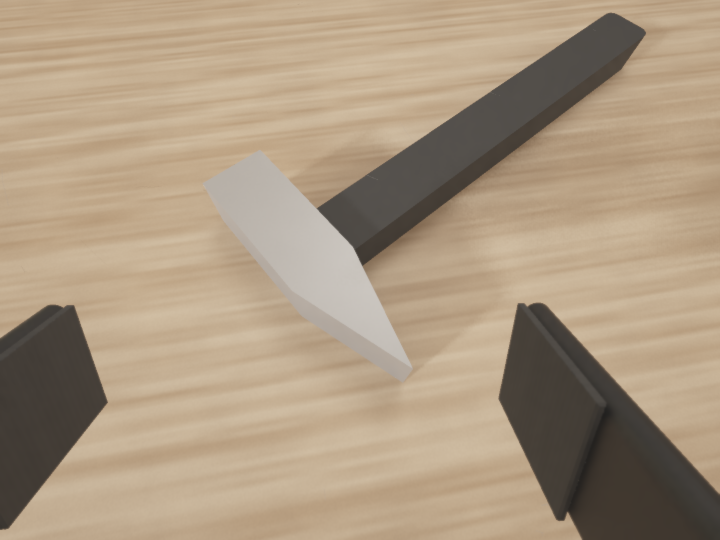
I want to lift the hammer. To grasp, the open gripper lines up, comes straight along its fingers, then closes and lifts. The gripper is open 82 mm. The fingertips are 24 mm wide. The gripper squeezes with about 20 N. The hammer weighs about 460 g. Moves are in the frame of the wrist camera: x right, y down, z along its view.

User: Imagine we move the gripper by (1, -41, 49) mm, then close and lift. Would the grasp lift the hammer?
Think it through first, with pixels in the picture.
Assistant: Open fingertips: (200, 196) and (451, 196)
Their height above the table: 39 mm
Way in: clear.
Between the pads: nothing. They close 6 mm to the side of it.
Answer: No

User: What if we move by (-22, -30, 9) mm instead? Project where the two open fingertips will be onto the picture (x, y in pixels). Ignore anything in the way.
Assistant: (21, 211) and (391, 211)

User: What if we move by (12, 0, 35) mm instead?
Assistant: (219, 328) and (502, 327)
